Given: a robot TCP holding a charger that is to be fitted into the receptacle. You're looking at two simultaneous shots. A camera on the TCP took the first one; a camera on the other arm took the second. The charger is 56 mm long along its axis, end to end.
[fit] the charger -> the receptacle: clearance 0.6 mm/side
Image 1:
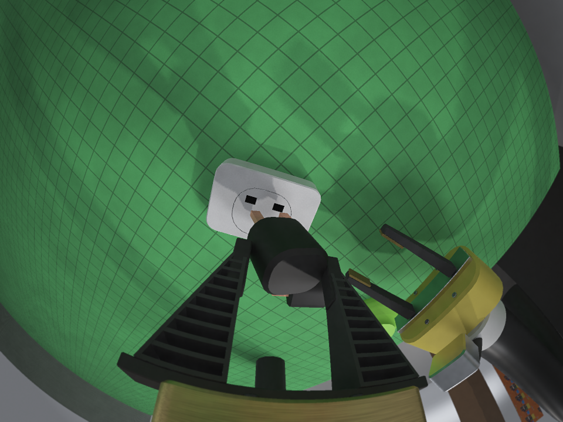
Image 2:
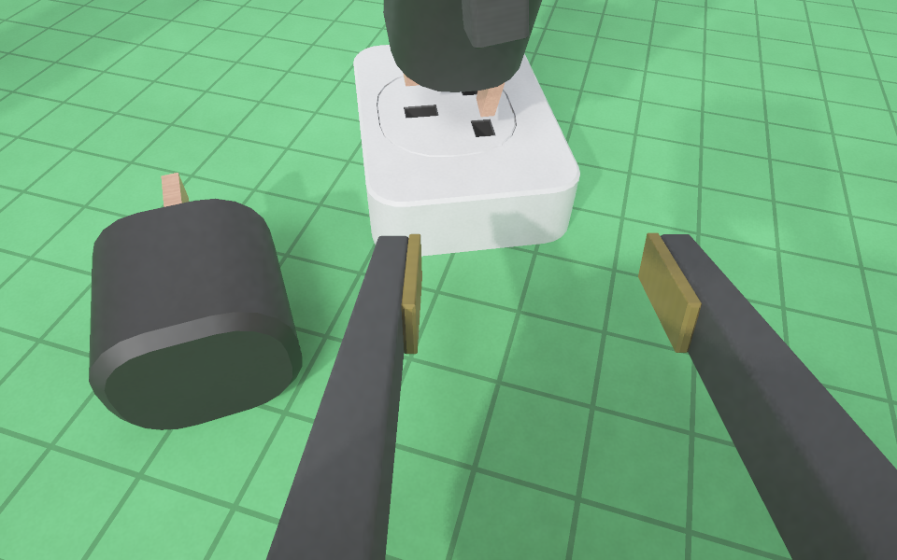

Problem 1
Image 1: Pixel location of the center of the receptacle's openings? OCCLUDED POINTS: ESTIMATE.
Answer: (261, 214)
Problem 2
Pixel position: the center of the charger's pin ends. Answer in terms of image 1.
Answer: (266, 225)
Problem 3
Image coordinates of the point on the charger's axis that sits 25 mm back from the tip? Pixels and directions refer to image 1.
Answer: (278, 244)
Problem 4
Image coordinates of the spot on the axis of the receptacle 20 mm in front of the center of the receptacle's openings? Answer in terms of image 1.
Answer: (259, 226)
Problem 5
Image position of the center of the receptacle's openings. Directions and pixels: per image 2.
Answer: (445, 109)
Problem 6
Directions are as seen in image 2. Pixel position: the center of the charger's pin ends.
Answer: (444, 78)
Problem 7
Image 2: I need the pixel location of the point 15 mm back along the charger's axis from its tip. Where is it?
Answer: (451, 39)
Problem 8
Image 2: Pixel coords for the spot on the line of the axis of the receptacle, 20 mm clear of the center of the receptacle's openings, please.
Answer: (446, 47)
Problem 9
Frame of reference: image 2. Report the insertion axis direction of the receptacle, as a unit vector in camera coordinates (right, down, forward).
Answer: [-0.02, 0.65, 0.76]
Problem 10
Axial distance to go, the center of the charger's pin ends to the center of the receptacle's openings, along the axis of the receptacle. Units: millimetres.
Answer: 13.2 mm
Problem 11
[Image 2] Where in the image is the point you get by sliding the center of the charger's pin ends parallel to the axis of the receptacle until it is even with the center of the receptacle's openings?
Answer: (444, 118)
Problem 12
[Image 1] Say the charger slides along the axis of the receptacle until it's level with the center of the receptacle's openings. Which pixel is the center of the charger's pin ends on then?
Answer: (266, 217)
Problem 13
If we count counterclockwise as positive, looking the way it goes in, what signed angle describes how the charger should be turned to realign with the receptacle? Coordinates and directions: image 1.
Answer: -3°
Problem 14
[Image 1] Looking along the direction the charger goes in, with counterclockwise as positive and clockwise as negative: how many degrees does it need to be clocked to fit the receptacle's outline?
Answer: -3°
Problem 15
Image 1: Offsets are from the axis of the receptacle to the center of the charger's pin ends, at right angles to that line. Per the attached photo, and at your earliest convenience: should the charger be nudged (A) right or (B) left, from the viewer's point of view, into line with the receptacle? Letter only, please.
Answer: B
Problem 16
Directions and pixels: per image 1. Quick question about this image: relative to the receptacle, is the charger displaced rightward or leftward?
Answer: It's displaced rightward.
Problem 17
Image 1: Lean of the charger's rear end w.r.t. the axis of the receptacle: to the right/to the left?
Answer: right
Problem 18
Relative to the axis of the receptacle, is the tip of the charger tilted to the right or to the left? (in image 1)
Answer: left
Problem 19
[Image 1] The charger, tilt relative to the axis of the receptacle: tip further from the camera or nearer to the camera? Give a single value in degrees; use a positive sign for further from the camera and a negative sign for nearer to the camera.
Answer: -1
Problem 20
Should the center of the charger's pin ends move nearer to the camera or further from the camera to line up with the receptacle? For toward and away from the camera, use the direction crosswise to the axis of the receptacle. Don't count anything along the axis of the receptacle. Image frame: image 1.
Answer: nearer
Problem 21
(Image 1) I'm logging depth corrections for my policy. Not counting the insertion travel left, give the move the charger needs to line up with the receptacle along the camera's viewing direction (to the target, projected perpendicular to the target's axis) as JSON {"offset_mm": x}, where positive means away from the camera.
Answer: {"offset_mm": -2.1}
